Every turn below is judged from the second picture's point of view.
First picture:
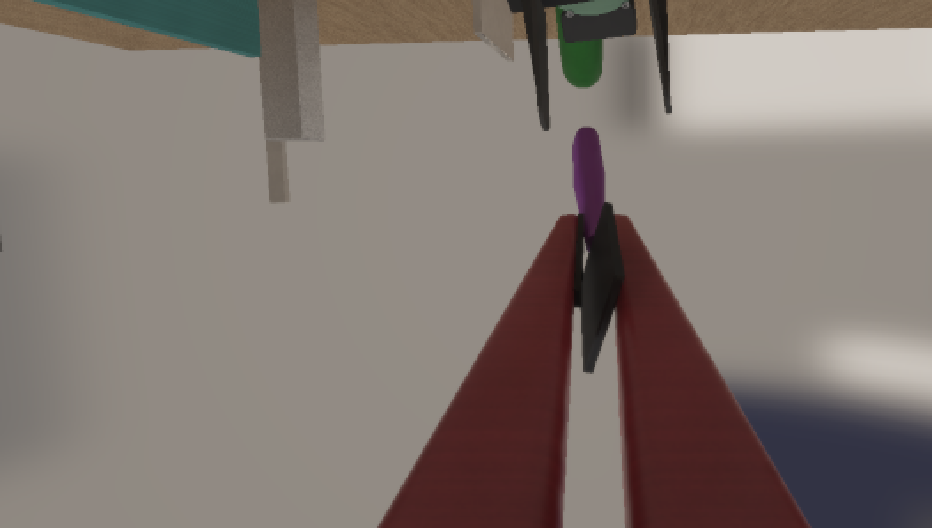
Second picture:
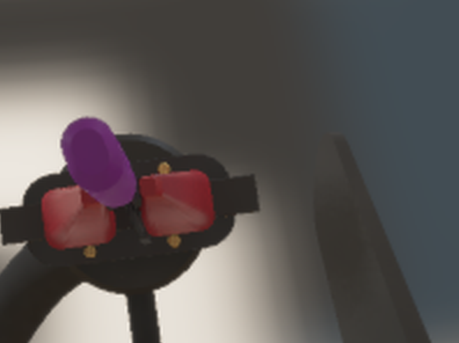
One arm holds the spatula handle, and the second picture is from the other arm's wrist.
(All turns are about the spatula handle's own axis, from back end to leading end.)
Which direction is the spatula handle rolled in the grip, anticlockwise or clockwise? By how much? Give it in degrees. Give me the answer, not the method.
15° anticlockwise

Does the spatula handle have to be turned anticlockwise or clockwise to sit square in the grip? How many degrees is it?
15° clockwise

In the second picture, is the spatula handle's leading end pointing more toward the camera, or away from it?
Toward
